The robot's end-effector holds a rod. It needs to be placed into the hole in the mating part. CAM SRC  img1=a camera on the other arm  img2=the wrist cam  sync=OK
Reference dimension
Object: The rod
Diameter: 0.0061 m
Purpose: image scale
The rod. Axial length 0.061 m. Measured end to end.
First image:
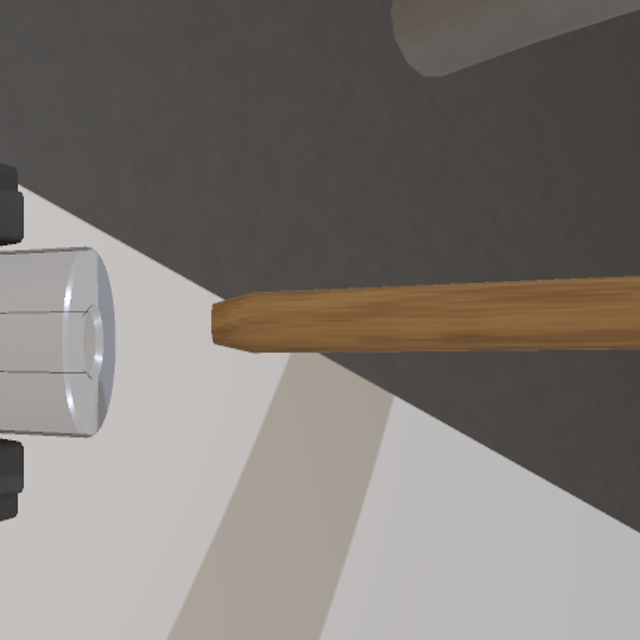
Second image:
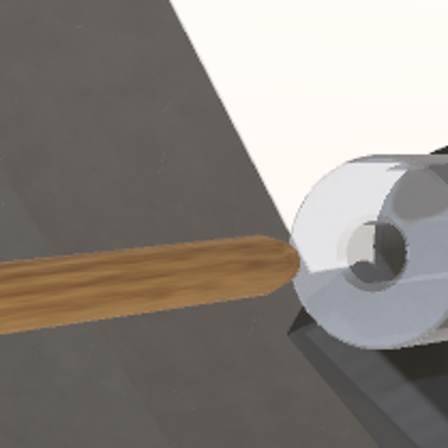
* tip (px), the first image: x=214, y=323
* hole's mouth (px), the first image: x=93, y=342
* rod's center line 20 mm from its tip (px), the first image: x=444, y=317
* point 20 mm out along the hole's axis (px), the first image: x=296, y=342
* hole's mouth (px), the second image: x=371, y=253
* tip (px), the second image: x=282, y=262
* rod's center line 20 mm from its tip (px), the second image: x=146, y=279
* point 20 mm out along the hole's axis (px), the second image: x=250, y=263
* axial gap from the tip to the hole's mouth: 12 mm
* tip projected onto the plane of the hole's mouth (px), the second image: x=354, y=256
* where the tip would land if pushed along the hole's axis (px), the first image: x=95, y=325

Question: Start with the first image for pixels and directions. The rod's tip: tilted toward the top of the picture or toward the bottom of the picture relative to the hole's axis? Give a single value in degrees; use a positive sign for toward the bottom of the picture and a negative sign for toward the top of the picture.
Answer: 1

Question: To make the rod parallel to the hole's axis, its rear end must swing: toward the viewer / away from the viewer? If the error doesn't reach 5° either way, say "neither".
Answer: neither

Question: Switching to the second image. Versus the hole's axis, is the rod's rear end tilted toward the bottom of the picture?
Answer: yes
